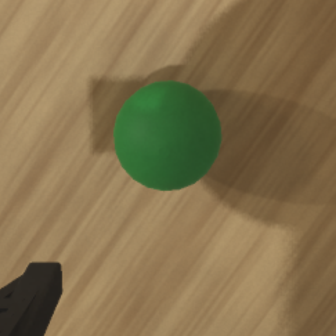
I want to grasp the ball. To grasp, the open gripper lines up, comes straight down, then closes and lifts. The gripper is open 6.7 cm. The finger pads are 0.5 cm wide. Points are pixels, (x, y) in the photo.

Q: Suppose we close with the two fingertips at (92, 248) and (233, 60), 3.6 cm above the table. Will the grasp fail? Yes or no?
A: Yes
